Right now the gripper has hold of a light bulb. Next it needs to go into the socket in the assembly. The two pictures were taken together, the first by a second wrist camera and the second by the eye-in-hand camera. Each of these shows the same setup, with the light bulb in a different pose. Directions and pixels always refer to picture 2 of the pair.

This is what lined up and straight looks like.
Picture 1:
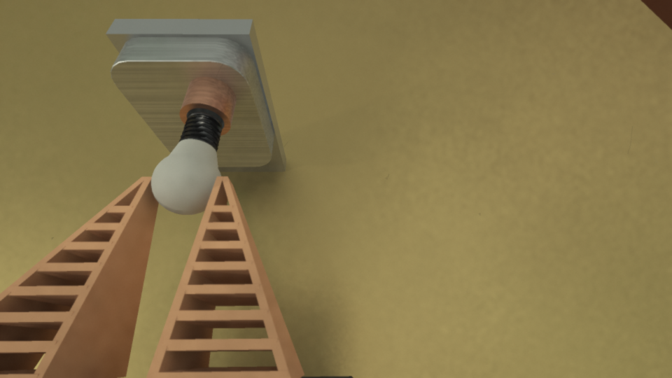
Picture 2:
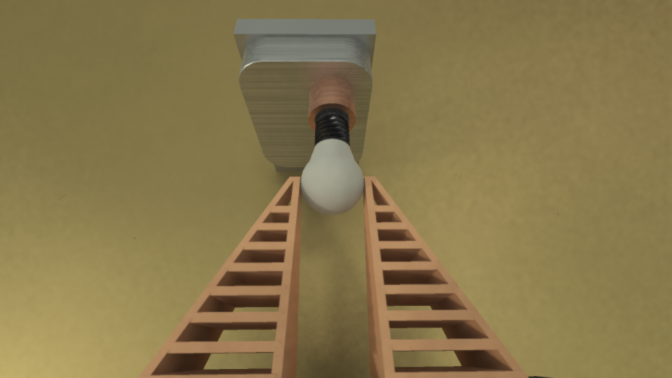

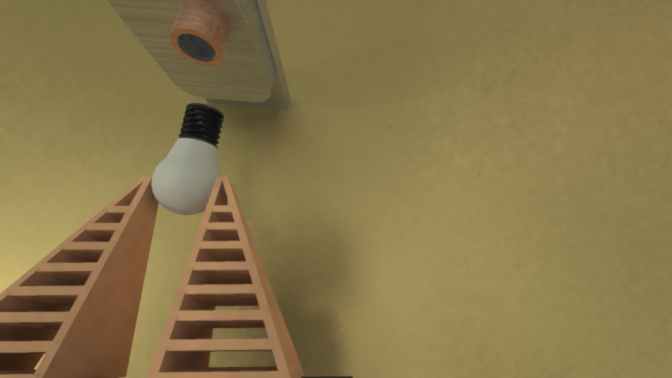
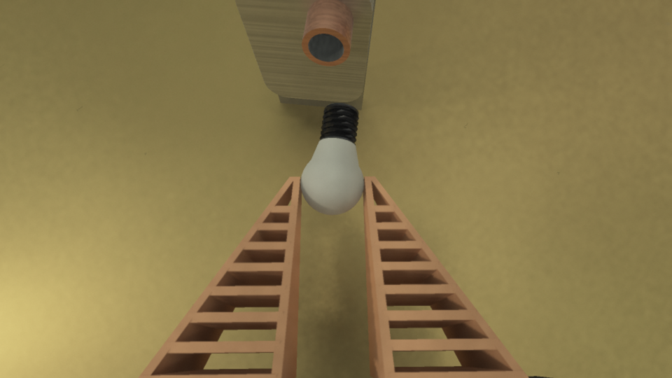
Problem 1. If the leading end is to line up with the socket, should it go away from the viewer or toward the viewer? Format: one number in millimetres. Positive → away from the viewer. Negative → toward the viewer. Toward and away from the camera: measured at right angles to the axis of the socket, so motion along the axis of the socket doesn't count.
-2.4
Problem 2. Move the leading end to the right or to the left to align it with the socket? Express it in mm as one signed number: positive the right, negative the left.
-9.4
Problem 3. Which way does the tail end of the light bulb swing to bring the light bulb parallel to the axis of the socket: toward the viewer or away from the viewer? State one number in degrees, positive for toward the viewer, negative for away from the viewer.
6
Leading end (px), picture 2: [341, 111]
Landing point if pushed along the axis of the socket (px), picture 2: [348, 56]
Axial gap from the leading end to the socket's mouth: 26.4 mm
